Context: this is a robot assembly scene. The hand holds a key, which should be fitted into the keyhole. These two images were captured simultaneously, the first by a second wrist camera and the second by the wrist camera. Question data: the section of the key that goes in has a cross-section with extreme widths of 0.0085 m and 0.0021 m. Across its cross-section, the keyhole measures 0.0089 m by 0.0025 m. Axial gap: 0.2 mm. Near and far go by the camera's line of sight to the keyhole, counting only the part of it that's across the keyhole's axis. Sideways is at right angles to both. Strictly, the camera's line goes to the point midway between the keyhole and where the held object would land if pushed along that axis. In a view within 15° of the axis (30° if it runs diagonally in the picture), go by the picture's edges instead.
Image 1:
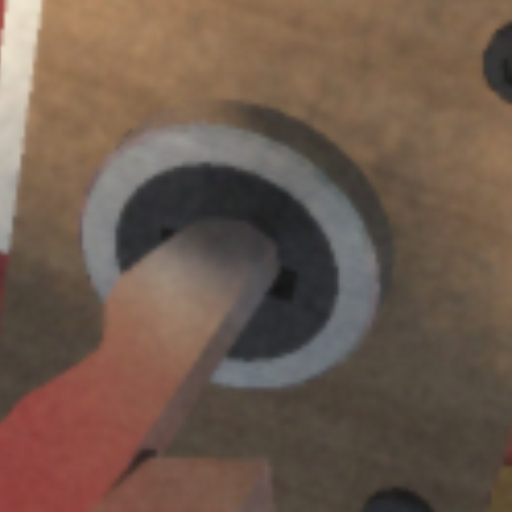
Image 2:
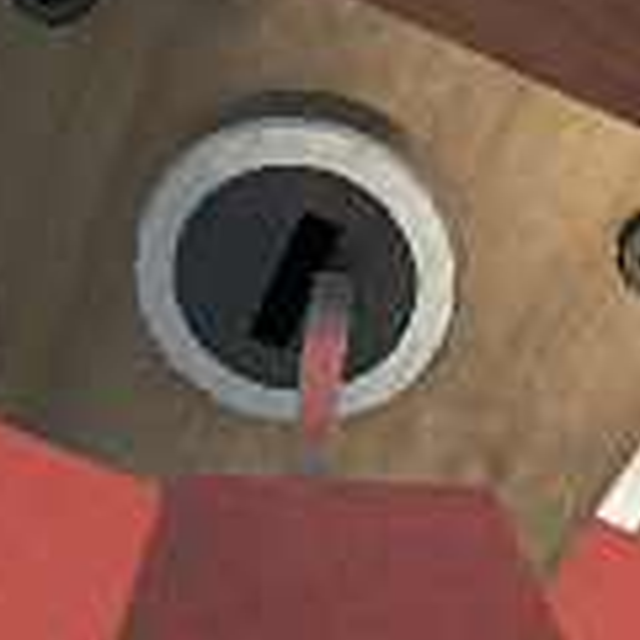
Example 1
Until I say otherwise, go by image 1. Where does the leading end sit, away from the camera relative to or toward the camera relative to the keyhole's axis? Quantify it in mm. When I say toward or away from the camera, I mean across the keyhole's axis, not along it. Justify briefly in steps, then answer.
Image 1: leading end at (224, 234), keyhole at (227, 265)
Image 2: leading end at (333, 293), keyhole at (294, 282)
Let g be the gap along the axis, d the offset away from image 1's camera, and s the offset to the right in image 1
s ≈ -1.2 mm
In image 1 it looks -1.6 mm out along the axis: 0.57 g + 0.82 d + 0.01 s = -1.6
In image 2 it looks 0.0 mm out along the axis: 0.48 g - 0.41 d + 0.78 s = 0.0
Solving: g = 0.2 mm, d = -2.1 mm
Answer: Toward, 2.1 mm

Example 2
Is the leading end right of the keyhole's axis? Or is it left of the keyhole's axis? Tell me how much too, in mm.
Left, 1.2 mm

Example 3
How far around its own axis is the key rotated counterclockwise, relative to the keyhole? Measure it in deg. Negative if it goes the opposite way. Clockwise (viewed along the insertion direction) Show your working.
Across its leading end, its midline runs from (204, 233) to (244, 235)
Matched to the keyhole, that would run from (204, 227) to (244, 240)
So it's rolled about 18° counterclockwise
Answer: 18
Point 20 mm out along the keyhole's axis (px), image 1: (113, 432)
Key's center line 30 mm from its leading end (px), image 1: (44, 483)
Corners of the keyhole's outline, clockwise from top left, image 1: (162, 226), (298, 271), (291, 303), (156, 258)
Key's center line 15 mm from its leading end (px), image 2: (313, 436)
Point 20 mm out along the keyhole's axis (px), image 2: (245, 469)
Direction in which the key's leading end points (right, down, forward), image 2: [0.10, -0.69, 0.72]
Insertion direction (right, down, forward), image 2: [0.14, -0.67, 0.73]
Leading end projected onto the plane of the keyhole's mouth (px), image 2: (333, 291)
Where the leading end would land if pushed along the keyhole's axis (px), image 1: (225, 232)
